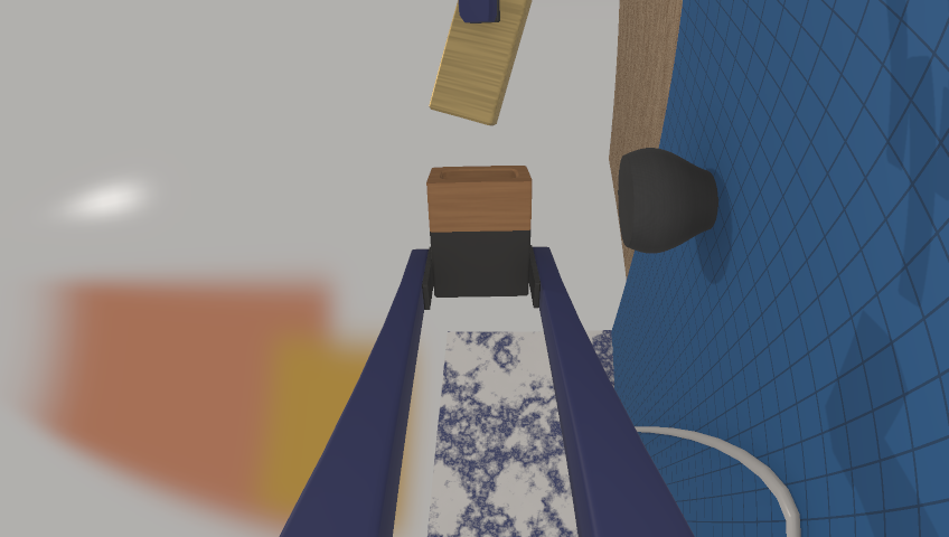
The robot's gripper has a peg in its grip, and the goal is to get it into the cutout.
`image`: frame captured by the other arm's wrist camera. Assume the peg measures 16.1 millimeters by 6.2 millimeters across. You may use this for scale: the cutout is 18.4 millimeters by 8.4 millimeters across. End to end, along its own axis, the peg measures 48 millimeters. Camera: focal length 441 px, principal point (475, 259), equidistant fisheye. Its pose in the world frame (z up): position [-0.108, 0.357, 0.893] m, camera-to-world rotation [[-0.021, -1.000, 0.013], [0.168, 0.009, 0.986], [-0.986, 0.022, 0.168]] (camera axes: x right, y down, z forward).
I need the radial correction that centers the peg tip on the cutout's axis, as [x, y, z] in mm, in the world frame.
[-0.1, 0.4, -3.8]
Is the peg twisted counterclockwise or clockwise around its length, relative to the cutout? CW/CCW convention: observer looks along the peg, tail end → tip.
clockwise
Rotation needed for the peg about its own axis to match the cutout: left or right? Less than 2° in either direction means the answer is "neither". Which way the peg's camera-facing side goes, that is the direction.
right
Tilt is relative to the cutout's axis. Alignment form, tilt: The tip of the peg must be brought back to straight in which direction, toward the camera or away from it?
The tip must be brought back 5° away from the camera.
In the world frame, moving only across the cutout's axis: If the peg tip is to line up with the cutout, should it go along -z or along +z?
-z
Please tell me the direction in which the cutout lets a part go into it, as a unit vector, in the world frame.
[-0.89, 0.45, 0.07]
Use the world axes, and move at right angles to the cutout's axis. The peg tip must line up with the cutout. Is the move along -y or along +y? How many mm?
+y, 0.4 mm
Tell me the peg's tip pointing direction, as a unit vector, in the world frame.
[-0.89, 0.32, 0.34]
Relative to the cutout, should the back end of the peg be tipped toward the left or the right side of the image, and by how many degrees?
Toward the left side, 16 degrees
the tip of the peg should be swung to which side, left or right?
right
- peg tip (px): (462, 117)
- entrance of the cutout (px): (479, 173)
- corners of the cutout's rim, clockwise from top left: (443, 170), (515, 168), (518, 177), (440, 179)
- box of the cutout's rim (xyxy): [440, 168, 518, 179]
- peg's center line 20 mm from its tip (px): (484, 37)
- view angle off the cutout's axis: 74°
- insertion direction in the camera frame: [0.02, 0.89, 0.45]
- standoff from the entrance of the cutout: 14.1 mm
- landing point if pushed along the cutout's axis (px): (463, 173)
